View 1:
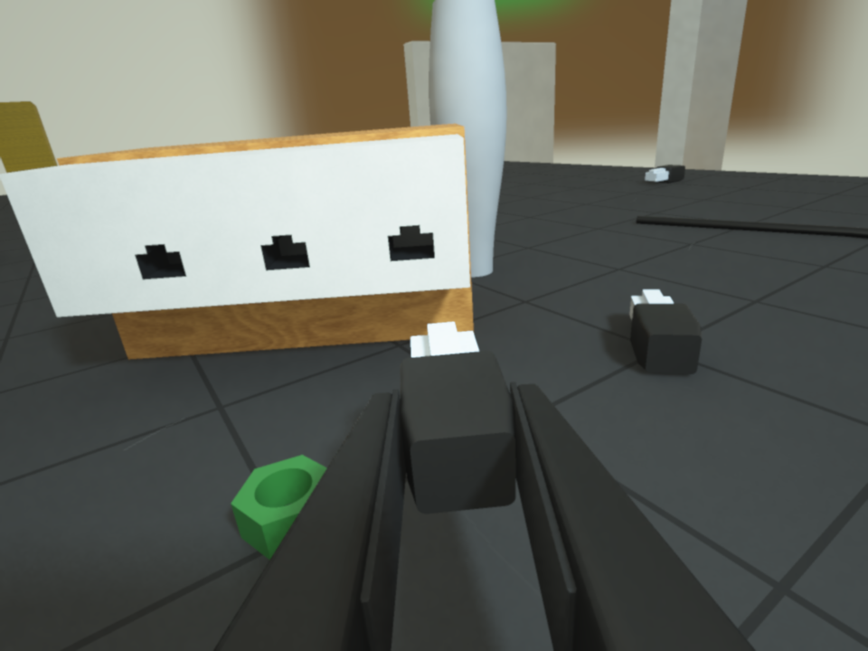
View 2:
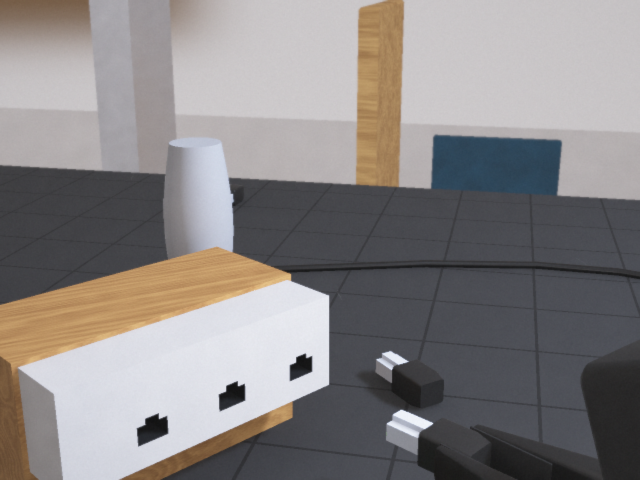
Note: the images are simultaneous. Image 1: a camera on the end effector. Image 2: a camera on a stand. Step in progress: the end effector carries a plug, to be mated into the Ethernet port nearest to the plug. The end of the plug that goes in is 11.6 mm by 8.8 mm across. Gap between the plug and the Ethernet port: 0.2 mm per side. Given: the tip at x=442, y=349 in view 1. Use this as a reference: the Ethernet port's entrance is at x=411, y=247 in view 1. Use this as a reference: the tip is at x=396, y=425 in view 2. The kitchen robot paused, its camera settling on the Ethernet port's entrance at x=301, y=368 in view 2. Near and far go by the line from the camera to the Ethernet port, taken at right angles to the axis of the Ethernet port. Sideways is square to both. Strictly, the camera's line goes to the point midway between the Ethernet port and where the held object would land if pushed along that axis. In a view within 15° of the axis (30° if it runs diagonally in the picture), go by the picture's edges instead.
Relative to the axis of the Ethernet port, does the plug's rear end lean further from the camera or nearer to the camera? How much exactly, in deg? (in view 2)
further, 2°

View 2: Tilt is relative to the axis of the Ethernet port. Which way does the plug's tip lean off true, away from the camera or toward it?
Toward

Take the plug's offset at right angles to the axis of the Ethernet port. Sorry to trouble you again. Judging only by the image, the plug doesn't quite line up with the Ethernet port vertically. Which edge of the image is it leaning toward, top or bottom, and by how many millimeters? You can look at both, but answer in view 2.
Bottom, 3.6 mm

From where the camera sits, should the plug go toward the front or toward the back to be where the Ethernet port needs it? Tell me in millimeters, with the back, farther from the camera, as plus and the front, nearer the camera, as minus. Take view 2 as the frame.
-10.8 mm

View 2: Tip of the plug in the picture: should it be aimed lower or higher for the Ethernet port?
higher
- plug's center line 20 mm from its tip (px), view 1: x=452, y=406
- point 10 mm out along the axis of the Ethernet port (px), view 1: x=410, y=257
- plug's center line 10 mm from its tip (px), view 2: x=418, y=435
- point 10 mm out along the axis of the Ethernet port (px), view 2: x=319, y=377
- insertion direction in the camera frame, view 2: [-0.69, -0.22, 0.69]
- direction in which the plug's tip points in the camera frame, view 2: [-0.73, -0.21, 0.65]
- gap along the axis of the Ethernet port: 0.0431 m
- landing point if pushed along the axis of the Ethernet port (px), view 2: x=313, y=384
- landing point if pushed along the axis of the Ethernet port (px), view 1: x=438, y=279

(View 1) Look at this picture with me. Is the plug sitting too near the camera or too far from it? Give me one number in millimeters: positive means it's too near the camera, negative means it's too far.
-8.7 mm
